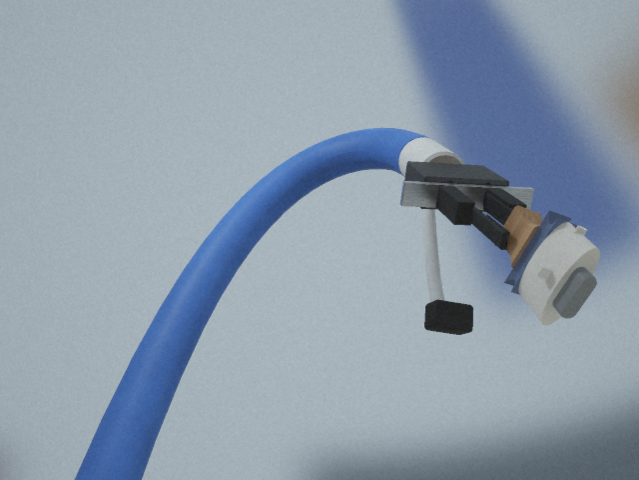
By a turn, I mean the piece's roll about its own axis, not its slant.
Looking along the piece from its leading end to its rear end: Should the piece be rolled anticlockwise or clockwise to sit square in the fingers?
Anticlockwise

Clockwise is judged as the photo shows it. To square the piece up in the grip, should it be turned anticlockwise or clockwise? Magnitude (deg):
Anticlockwise, 16°

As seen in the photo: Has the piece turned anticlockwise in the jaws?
No

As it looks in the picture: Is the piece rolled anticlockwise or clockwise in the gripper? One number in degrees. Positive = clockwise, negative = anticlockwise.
16
